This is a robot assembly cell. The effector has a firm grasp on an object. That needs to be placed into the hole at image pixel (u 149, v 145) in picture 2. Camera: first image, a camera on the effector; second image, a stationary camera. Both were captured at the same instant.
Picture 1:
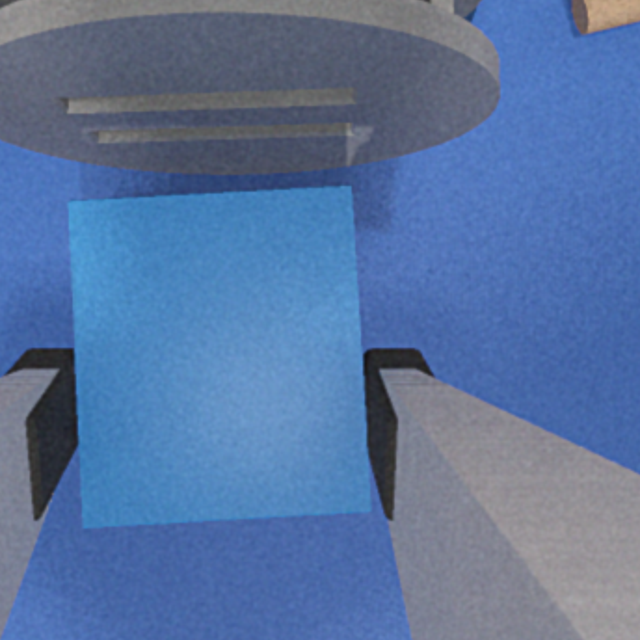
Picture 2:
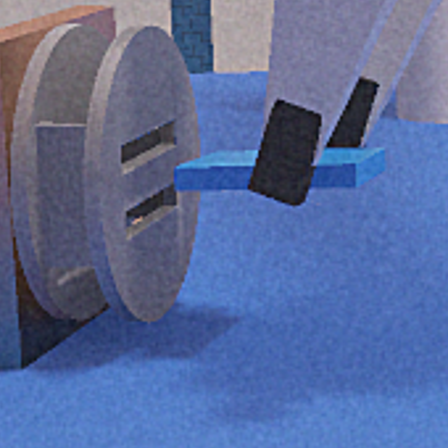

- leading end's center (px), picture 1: (211, 197)
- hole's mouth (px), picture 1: (205, 101)
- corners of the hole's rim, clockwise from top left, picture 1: (54, 99), (353, 89), (352, 103), (68, 112)
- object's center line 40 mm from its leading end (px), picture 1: (224, 453)
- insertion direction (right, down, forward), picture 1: [-0.01, -1.00, 0.01]
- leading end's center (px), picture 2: (195, 170)
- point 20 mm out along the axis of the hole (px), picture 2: (219, 147)
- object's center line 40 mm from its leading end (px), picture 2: (336, 167)
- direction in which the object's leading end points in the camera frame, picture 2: [-1.00, 0.02, 0.05]
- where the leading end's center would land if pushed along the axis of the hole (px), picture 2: (150, 169)
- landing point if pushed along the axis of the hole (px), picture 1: (210, 114)
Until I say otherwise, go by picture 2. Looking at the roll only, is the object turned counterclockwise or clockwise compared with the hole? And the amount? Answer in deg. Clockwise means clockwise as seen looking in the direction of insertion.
clockwise, 4.7 degrees
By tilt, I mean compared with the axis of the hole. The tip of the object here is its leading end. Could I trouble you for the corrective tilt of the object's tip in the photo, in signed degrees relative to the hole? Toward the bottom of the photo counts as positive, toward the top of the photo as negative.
-2.4°
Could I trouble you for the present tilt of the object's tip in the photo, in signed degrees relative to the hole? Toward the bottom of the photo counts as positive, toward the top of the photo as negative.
+2.4°
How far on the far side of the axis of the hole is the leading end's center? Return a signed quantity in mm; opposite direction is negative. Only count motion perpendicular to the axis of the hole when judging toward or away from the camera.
+1.1
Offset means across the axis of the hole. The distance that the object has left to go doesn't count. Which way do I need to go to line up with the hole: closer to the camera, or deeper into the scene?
Closer to the camera.
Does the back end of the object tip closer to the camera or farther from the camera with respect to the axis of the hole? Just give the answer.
farther
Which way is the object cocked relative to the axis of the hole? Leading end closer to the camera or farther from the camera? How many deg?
closer, 2.4 degrees
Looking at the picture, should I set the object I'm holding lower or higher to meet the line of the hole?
higher
